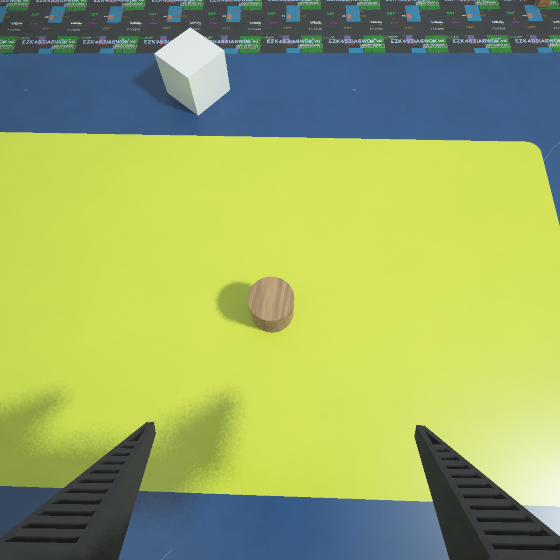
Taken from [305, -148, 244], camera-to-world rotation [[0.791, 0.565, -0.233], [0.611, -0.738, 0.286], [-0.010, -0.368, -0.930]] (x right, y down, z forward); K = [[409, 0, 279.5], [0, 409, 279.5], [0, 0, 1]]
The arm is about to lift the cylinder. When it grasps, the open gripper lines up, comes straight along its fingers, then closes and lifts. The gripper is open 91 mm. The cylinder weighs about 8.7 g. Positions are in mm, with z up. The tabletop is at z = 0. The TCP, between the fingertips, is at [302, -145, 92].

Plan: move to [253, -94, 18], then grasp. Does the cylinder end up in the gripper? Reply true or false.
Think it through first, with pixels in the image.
Open fingertips: [192, 304] and [349, 305]
Their height above the table: 18 mm
Way in: clear.
The fingers overlap it by 15 mm from their tips.
Width at the pads: 25 mm
Once gripped, the pads press on it head-on.
Weight: about 8.7 g
Center of mass: [271, 305]
The pads can hold that.
Answer: true

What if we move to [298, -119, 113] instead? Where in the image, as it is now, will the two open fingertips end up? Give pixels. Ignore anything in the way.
[181, 348] and [465, 350]
